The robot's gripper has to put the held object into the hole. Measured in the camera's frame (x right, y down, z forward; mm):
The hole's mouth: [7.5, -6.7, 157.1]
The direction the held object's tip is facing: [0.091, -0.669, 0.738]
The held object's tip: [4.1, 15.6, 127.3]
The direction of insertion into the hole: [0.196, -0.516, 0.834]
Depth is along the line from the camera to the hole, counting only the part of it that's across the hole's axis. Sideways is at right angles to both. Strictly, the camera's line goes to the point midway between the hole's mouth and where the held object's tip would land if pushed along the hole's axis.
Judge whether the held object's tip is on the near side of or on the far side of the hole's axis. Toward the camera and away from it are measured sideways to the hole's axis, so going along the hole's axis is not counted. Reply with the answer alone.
Far side

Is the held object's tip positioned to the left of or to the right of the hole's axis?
Right

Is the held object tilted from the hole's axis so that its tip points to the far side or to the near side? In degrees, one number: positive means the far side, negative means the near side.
-9

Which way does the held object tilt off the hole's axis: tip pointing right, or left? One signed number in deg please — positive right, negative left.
-8
